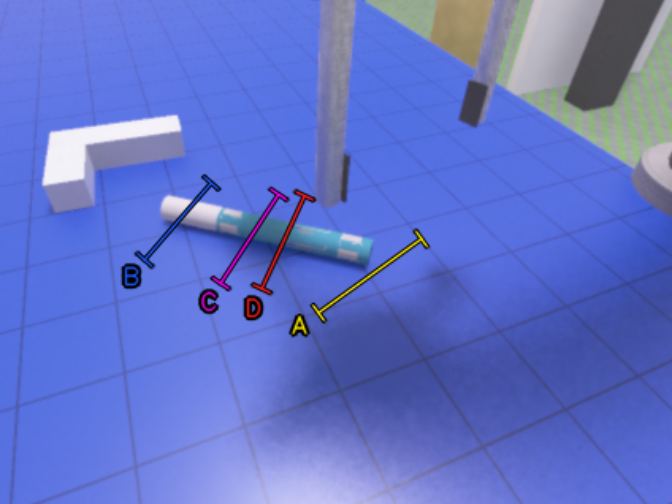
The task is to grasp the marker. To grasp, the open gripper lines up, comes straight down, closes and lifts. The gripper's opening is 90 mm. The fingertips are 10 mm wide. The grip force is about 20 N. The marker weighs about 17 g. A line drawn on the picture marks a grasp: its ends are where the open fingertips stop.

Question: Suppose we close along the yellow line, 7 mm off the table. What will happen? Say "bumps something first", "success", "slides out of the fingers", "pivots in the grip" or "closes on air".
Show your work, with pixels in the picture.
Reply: Open fingertips: (318, 312) and (421, 238)
Way in: clear.
Between the pads: nothing. They close 3 mm to the side of it.
Answer: closes on air
